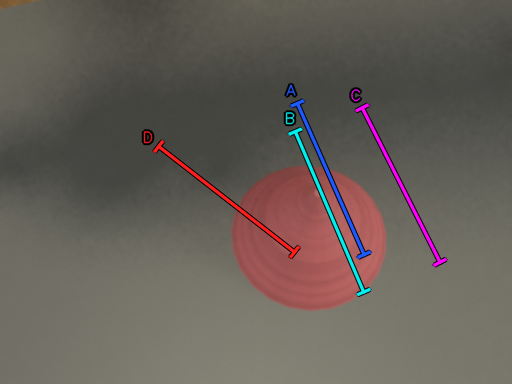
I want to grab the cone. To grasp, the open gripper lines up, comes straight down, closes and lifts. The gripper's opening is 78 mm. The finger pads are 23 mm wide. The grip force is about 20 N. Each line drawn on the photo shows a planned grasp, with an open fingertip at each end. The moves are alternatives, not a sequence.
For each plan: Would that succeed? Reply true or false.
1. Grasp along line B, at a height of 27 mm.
false
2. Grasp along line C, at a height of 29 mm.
false
